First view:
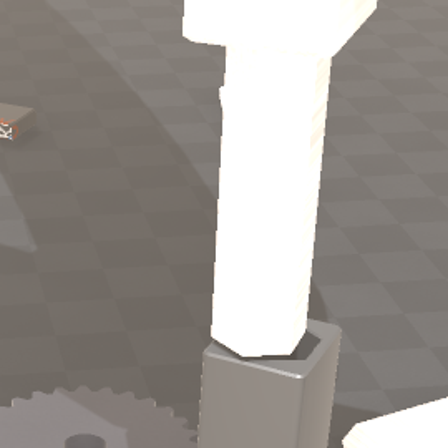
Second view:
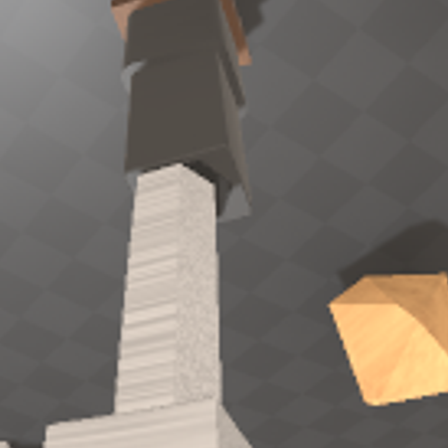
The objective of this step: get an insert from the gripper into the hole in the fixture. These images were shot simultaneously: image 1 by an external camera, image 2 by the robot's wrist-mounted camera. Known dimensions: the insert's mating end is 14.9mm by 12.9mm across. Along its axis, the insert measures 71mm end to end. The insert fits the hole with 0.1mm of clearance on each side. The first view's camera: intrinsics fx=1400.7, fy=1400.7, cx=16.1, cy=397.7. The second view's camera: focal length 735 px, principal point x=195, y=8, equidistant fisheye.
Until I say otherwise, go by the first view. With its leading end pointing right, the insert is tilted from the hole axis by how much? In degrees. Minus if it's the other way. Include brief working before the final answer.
Leading end at x=258, y=333
30 mm back along its center line: x=271, y=155
If it were straight, that would be at x=274, y=152
The difference has a component of 2.7 px left
At about 6.98 px/mm, that's 2.7 / 6.98 = 0.4 mm
Its back end leans asin(0.4 / 30) = 1° that way, so its leading end points right
Answer: 1
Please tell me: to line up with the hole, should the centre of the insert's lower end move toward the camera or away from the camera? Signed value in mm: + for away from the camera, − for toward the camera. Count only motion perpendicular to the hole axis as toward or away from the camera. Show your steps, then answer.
The first view: leading end at x=258, y=333, hole at x=273, y=338
The second view: leading end at x=173, y=197, hole at x=189, y=195
Let g be the gap along the axis, d the offset away from the first view's camera, and s the offset to the right in the first view
s ≈ -2.4 mm
In the first view it looks 0.5 mm out along the axis: 0.88 g + 0.47 d = 0.5
In the second view it looks -2.8 mm across the axis (right is positive): 0.82 d + 0.57 s = -2.8
Solving: g = 1.5 mm, d = -1.7 mm
Answer: 1.7
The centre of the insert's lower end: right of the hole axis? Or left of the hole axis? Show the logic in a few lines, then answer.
Leading end at x=258, y=333, hole at x=273, y=338
Gap along the axis ≈ 1.5 mm
Pushed straight in, it lands at x=257, y=342
Its miss has a component of 15.6 px left
Scale that way ≈ 6.44 px/mm
Offset = 15.6 / 6.44 = 2.4 mm
Answer: left
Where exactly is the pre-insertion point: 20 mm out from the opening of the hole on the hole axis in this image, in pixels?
x=284, y=221
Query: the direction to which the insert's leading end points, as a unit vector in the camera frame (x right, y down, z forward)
[0.03, 0.84, 0.54]
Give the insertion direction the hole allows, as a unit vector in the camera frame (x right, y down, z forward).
[0.01, 0.86, 0.52]
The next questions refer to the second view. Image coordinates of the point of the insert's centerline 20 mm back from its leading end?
x=170, y=283
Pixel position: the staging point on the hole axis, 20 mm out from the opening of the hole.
x=193, y=278
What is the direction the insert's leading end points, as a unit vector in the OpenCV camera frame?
[0.00, -0.44, 0.90]
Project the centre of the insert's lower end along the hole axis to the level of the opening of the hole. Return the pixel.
x=173, y=191
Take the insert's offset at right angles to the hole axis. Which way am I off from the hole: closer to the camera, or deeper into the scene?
Closer to the camera.
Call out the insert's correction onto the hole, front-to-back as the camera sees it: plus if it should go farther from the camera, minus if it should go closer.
+1.0 mm
